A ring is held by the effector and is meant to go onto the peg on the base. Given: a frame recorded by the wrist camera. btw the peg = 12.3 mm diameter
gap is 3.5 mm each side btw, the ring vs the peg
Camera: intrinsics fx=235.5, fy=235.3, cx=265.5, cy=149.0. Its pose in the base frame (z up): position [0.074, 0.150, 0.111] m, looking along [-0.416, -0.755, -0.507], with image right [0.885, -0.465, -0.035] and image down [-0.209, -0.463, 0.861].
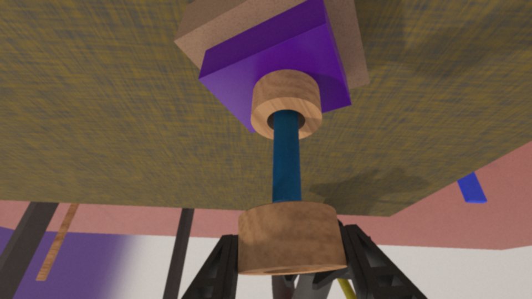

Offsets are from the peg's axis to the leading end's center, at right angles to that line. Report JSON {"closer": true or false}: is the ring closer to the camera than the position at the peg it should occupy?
{"closer": true}

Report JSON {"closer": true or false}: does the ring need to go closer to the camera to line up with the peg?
{"closer": false}

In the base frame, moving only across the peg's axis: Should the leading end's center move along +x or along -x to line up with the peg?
-x

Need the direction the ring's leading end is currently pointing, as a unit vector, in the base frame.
[-0.09, 0.03, -1.00]

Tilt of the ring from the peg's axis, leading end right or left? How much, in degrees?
5° left

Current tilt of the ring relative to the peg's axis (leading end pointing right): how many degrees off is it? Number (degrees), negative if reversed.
-5

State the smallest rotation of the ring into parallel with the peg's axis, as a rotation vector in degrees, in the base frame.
[-2, -5, 0]

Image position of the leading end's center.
(286,216)

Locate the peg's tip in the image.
(286,204)

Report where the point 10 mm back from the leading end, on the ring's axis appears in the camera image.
(289,245)

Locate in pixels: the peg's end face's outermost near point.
(286,199)

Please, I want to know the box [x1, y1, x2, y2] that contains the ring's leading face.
[238, 200, 335, 228]

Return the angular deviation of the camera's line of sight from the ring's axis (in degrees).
75

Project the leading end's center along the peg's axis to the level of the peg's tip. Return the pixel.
(286,198)

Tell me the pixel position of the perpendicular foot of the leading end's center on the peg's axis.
(287,221)
